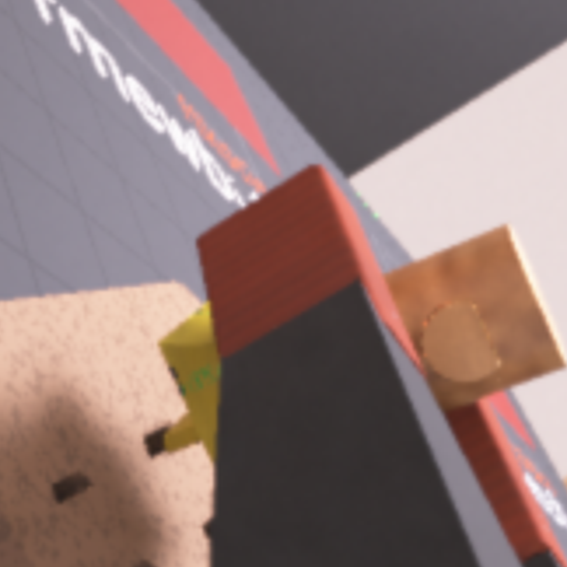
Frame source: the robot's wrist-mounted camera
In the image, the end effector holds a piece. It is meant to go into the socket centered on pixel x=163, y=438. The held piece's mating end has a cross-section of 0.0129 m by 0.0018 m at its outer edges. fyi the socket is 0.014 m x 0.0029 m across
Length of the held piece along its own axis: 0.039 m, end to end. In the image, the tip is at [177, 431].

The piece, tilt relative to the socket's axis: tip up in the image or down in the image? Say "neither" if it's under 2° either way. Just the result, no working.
Up
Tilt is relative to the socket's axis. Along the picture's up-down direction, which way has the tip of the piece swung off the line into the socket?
Upward
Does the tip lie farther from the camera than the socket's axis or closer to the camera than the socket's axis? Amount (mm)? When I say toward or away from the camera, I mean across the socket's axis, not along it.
14.0 mm closer
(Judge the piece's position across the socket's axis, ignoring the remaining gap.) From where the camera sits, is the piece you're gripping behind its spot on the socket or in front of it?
In front
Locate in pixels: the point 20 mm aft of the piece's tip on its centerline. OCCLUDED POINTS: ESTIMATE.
[350, 364]
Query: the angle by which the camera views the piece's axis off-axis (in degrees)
72
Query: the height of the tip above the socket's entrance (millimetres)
6.6
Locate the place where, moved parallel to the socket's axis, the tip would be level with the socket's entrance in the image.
[128, 460]
